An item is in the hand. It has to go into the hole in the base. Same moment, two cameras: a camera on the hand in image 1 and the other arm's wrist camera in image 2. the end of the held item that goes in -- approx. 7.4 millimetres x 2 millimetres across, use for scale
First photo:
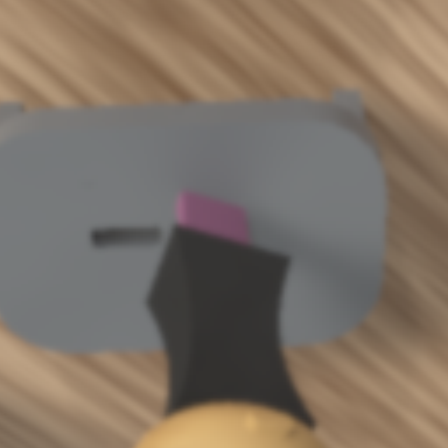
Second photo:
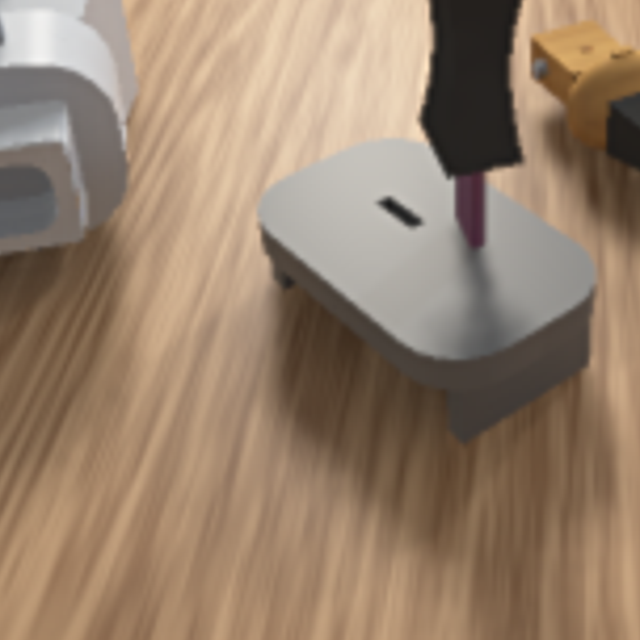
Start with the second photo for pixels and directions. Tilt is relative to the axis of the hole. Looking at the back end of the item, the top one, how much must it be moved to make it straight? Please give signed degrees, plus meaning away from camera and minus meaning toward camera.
+2.6°

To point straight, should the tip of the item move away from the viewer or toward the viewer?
toward

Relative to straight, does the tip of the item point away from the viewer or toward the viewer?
away

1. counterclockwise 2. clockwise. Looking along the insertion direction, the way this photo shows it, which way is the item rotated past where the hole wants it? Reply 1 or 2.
2

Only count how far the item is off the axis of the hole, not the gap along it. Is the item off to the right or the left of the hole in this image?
The right

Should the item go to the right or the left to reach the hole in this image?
The left

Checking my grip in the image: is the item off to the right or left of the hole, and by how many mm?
Right, 8.7 mm

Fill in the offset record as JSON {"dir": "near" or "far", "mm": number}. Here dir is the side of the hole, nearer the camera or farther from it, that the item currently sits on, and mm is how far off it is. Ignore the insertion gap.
{"dir": "near", "mm": 5.2}
